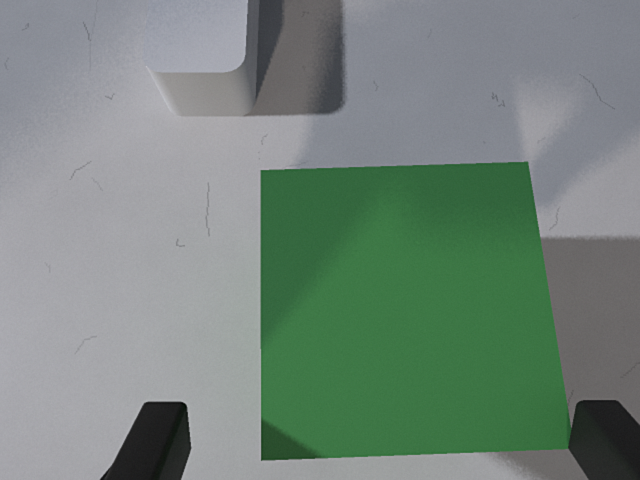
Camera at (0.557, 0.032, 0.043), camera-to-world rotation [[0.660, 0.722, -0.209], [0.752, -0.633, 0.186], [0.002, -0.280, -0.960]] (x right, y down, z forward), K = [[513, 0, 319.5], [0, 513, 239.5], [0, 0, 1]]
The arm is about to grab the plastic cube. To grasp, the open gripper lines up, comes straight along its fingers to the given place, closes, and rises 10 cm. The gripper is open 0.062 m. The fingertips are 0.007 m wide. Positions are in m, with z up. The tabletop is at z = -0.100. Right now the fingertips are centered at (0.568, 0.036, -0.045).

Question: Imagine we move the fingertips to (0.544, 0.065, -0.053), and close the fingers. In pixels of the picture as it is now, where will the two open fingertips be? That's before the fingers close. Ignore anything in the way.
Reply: (242, 223) and (554, 222)

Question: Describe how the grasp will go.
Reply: It's held firmly, and lifts cleanly.

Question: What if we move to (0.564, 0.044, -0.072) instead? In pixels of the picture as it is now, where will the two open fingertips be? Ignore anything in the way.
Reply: (237, 375) and (521, 374)
